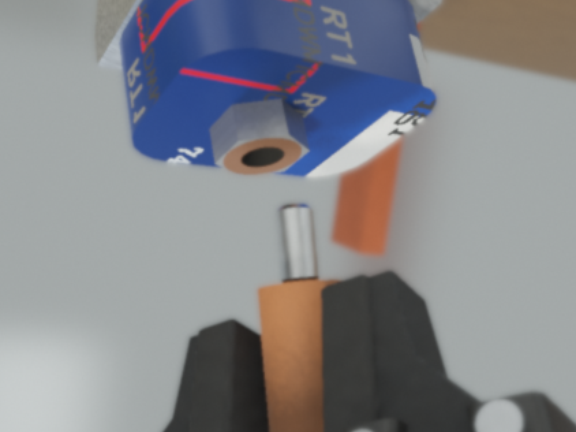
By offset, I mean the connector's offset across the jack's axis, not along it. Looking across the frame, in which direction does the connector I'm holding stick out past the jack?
To the right.
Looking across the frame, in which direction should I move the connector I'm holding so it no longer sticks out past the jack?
To the left.
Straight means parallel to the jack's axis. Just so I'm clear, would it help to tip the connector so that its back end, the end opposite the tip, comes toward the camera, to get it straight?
Yes
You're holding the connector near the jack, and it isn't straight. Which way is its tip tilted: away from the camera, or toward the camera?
toward
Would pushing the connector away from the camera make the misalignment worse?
Yes
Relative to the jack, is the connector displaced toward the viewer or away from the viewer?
Away from the viewer
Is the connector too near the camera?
No
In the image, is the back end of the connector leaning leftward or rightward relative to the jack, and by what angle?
Leftward, 5°
